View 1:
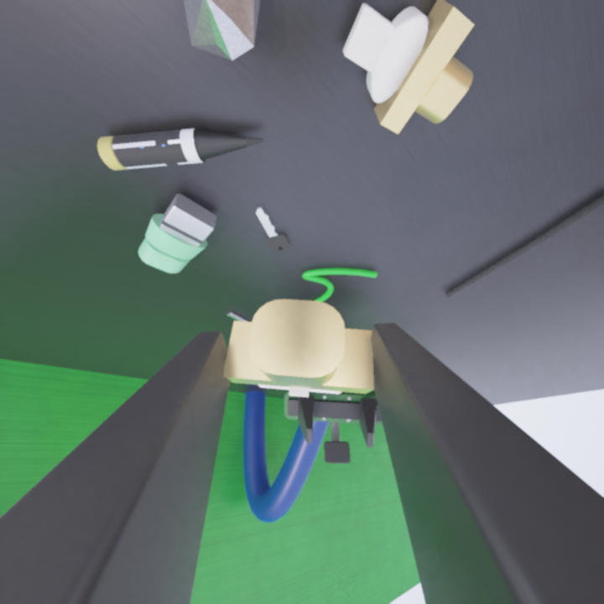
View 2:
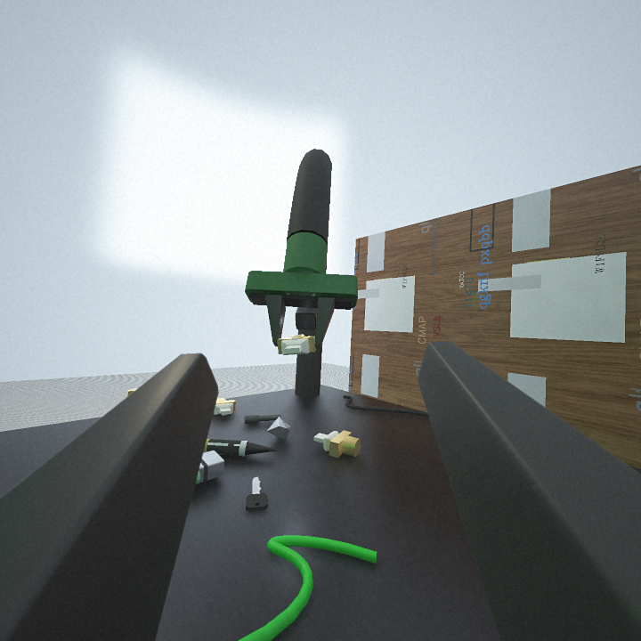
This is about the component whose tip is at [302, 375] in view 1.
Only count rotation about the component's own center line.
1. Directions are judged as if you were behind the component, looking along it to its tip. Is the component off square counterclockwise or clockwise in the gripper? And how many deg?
clockwise, 7 deg
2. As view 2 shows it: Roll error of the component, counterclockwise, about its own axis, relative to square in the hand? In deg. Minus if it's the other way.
+7
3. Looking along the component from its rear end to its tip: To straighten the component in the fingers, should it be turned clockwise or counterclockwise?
counterclockwise
